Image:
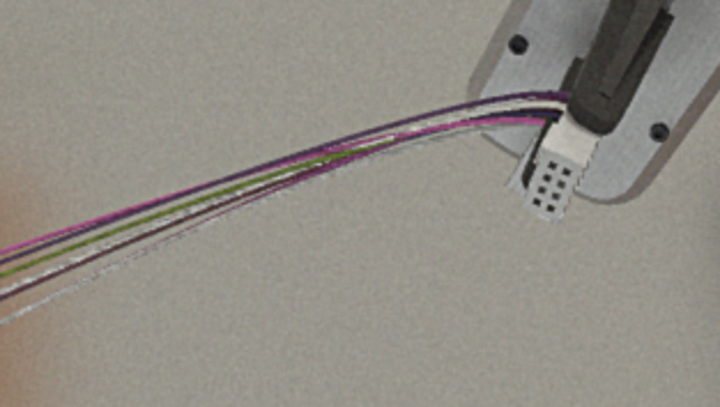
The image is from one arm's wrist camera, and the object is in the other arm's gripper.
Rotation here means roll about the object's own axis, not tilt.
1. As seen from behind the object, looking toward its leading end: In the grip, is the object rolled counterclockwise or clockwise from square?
clockwise
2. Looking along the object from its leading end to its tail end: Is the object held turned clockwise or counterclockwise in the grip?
counterclockwise
